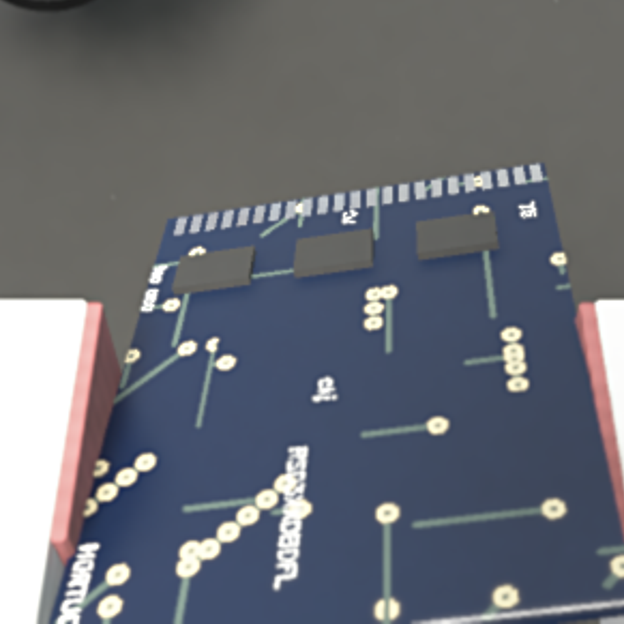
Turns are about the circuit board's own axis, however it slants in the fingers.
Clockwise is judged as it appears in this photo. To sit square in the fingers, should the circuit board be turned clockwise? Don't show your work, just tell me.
yes
